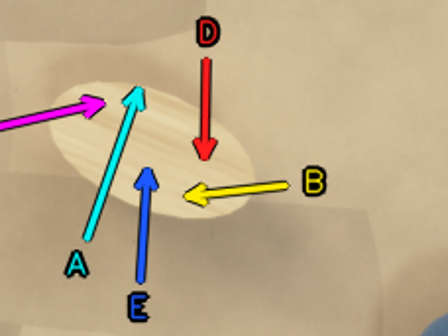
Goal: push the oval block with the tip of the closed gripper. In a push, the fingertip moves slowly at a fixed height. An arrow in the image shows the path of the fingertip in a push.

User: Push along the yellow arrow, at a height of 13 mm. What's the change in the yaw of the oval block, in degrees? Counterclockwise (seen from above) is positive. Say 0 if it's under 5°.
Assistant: -19
